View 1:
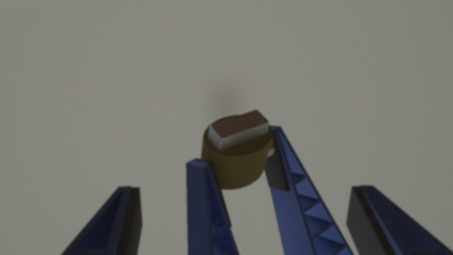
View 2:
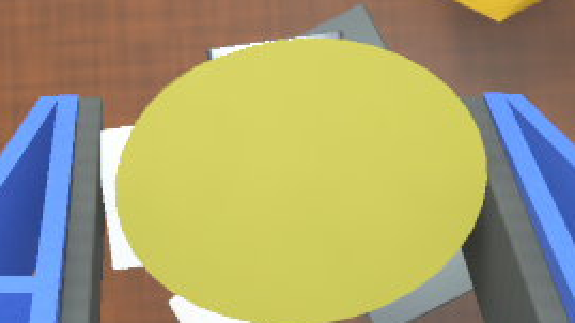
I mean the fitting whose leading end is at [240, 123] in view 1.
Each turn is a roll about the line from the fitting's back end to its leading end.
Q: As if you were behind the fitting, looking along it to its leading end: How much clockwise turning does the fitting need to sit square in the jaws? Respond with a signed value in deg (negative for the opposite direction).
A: 8

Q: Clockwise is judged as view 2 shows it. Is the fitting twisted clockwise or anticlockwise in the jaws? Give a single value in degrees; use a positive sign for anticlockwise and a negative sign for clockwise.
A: 8

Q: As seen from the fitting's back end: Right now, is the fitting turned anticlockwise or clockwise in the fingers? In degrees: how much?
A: 8° anticlockwise

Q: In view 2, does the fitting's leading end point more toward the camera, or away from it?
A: away

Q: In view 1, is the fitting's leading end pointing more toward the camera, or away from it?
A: toward

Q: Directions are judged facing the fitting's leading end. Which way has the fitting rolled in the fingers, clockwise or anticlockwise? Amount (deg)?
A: 8° clockwise
